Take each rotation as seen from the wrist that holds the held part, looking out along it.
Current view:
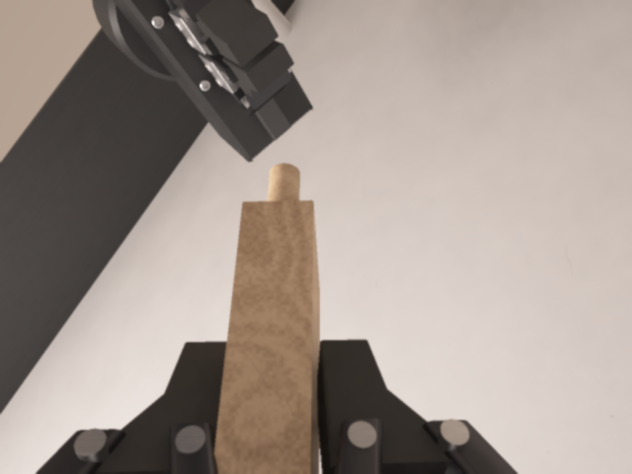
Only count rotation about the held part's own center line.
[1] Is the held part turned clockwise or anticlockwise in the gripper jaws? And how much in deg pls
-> 6° anticlockwise
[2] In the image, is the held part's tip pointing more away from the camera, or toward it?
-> Away
